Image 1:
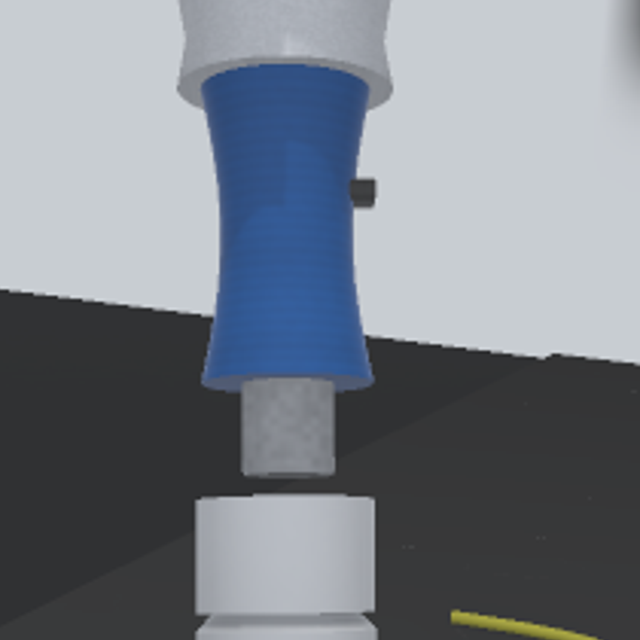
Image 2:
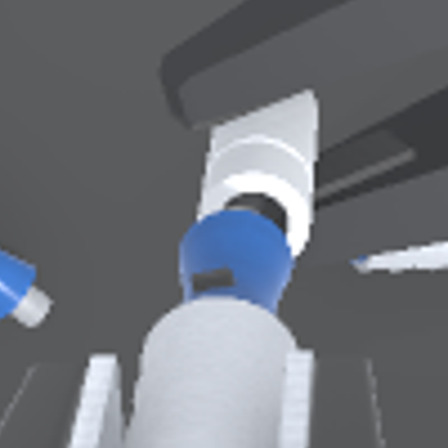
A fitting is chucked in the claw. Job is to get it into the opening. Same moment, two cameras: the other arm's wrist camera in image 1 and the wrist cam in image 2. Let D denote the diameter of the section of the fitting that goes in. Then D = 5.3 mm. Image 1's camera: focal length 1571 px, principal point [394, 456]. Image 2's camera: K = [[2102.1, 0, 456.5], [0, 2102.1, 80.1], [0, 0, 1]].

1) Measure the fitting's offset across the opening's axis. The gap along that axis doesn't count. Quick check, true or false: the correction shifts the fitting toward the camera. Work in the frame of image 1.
True
